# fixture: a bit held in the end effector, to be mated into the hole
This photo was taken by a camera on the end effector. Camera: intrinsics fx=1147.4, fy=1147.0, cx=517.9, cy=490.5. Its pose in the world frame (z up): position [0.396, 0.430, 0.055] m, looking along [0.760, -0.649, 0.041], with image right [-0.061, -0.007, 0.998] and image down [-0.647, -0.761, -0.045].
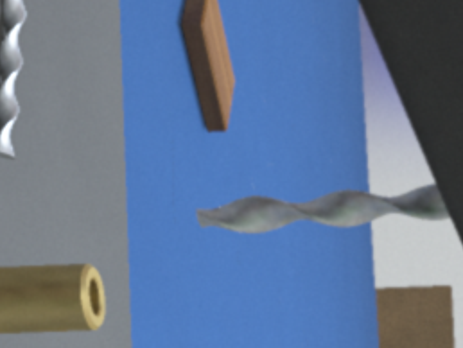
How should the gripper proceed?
Shift the bit 7.2 mm down in the image and 6.3 mm away from the camera. Then slide it straight in.
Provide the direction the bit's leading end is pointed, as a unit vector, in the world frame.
[-0.05, -0.01, -1.00]
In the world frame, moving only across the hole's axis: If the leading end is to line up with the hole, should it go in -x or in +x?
+x
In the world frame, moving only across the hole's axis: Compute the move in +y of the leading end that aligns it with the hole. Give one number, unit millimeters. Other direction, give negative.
-9.3
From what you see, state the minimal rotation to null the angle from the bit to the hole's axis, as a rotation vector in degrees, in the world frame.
[1, -3, 0]
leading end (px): (200, 218)
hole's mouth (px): (95, 296)
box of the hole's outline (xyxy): [89, 278, 101, 315]
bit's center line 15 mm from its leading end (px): (358, 207)
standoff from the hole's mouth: 12.5 mm
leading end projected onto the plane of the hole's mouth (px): (66, 222)
